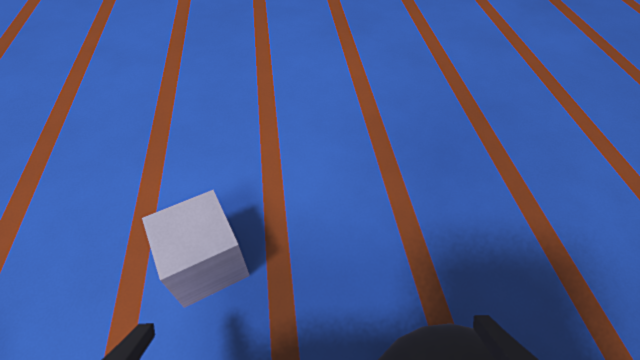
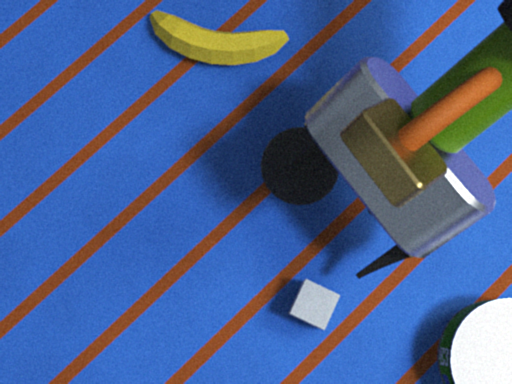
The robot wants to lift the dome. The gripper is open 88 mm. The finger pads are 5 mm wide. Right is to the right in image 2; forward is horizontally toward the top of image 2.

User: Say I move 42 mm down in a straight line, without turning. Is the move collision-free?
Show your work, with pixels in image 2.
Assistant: Path of the gripper's tip: [317, 223] to [311, 231]
Height above the table: 34 mm to -8 mm
After 10 mm, a finger hits the dome at [280, 173].
Answer: No
